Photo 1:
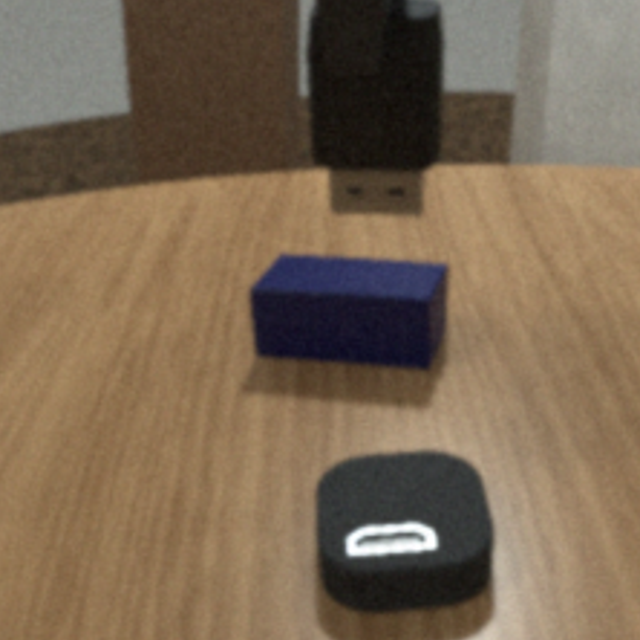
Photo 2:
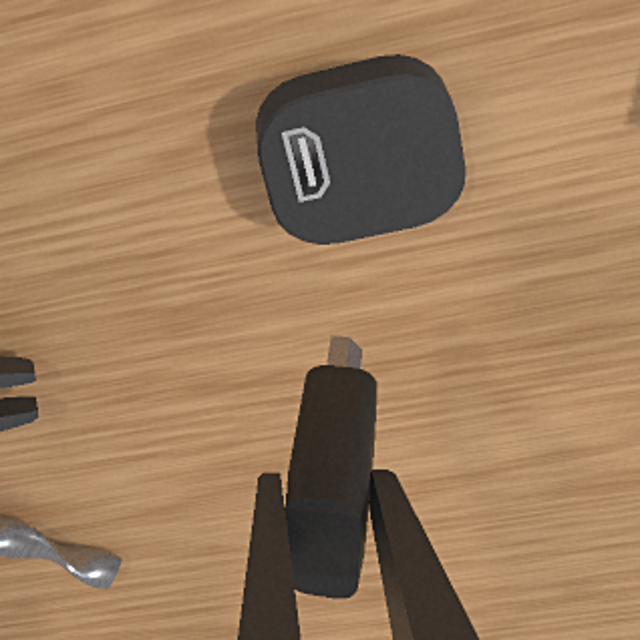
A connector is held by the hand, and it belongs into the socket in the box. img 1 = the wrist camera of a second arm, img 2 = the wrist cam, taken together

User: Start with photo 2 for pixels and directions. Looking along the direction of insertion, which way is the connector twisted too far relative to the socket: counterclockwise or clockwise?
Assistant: clockwise
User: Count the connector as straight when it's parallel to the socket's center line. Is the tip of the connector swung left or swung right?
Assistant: It's swung right.
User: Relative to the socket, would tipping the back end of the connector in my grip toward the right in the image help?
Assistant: Yes
